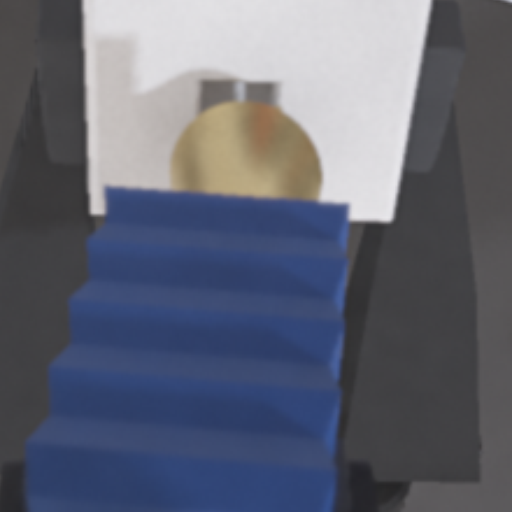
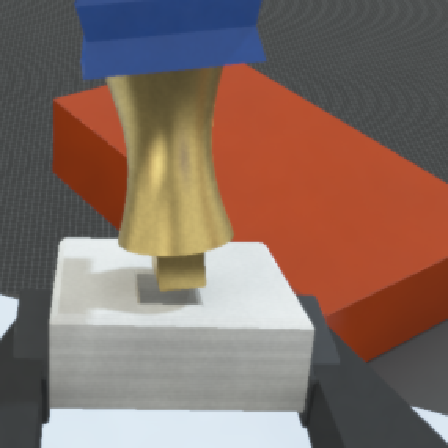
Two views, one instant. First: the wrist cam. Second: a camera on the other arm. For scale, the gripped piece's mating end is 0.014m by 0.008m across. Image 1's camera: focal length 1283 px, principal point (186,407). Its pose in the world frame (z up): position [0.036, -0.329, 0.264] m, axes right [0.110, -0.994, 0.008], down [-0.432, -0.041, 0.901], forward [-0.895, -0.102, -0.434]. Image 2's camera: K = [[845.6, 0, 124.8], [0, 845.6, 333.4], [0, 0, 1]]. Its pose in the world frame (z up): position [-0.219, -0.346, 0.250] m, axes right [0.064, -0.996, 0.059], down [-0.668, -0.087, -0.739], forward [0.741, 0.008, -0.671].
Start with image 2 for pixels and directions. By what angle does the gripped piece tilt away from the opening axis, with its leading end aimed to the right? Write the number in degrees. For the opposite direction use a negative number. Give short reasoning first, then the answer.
Leading end at (178,277)
30 mm back along its center line: (165,101)
If it were straight, that would be at (189,101)
The difference has a component of 23.7 px to the left
At about 6.2 px/mm, that's 23.7 / 6.2 = 3.8 mm
Its back end leans asin(3.8 / 30) = 7° that way, so its leading end points to the right
Final answer: 7

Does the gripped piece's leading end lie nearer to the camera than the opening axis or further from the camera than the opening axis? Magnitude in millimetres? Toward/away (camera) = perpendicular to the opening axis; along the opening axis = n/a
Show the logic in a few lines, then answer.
Image 2: leading end at (178,277), opening at (166,286)
Image 1: leading end at (250,148), opening at (236,135)
Let g be the gap along the axis, d the offset away from image 2's camera, and s the offset to the right in image 2
s ≈ 2.0 mm
In image 2 it looks 1.7 mm out along the axis: 0.94 g + 0.35 d = 1.7
In image 1 it looks 1.8 mm out along the axis: 0.56 g - 0.81 d + 0.16 s = 1.8
Solving: g = 2.0 mm, d = -0.5 mm
Final answer: Nearer, 0.5 mm

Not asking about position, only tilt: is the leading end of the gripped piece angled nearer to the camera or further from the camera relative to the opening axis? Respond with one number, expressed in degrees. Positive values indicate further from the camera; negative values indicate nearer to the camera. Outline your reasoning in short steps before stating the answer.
If it were straight, the gripped piece would be seen about 70° from end-on
It's seen about 72° from end-on
Its back end leans 72 - 70 = 2° further from the camera, so its leading end points nearer to the camera
Final answer: -2
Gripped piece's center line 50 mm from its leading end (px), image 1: (209,404)
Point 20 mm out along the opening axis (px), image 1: (240,228)
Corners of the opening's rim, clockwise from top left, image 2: (136,270), (189,271), (199,303), (140,302)
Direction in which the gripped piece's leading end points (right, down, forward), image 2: [0.09, 0.92, 0.37]
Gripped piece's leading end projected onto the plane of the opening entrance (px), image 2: (177,287)
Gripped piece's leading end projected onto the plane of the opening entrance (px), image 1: (250,139)

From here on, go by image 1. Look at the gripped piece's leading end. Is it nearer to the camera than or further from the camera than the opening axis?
Further
